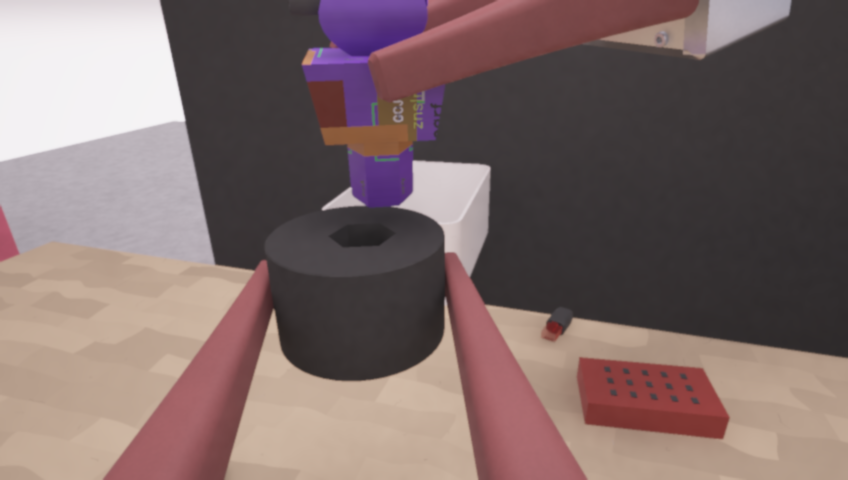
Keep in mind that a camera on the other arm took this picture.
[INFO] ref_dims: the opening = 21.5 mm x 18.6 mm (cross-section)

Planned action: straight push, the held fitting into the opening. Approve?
No. Tilt the held fitting's top 7 deg away from the camera, pivoting on its leading end. Twist it 3 deg clockwise, as seen from its top. Shift the held fitting 8 mm left and 13 mm toward the camera. Then guide it straight in.
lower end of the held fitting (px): (383, 195)
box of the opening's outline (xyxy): [329, 223, 394, 247]
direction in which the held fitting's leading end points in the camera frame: [0.01, 0.86, 0.51]
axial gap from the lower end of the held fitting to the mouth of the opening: 8 mm
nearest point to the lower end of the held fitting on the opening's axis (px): (360, 210)
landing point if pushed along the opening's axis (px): (384, 218)
